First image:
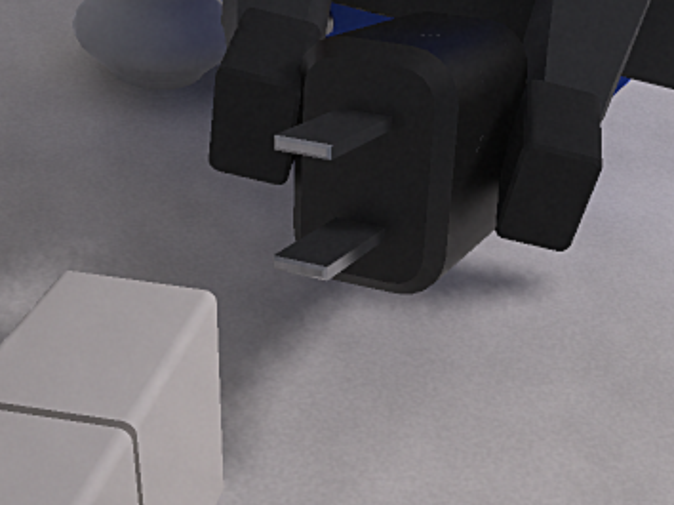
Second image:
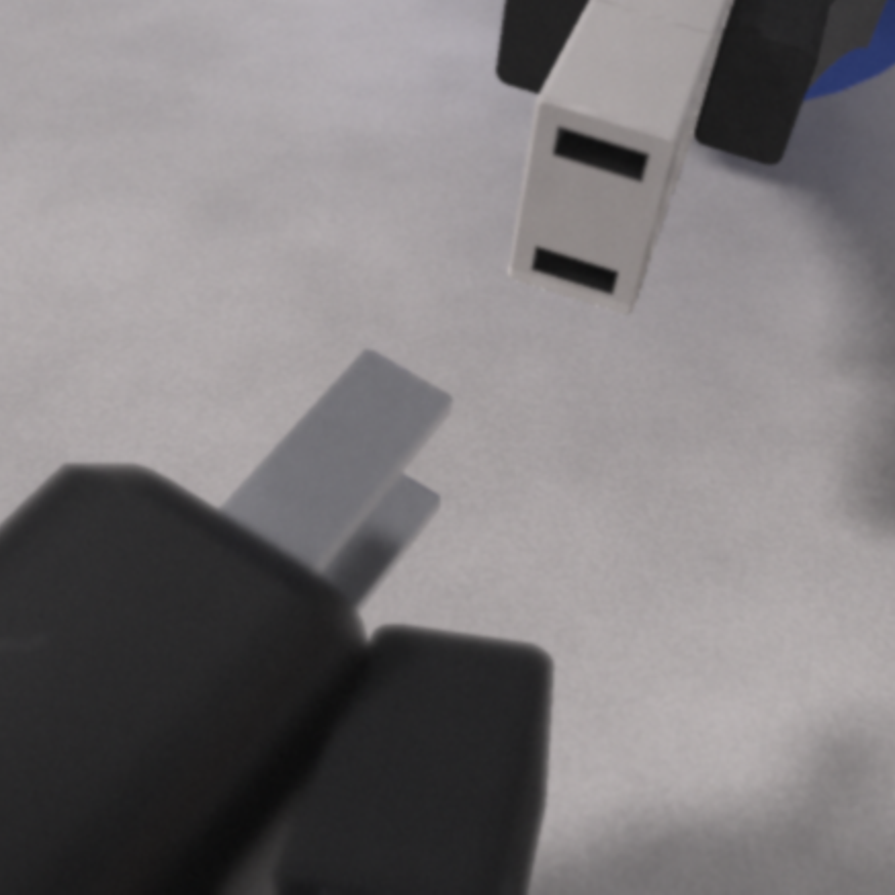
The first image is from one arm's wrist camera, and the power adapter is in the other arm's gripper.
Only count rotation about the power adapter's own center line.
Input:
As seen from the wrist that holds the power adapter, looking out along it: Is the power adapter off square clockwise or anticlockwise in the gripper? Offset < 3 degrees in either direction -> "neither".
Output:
clockwise
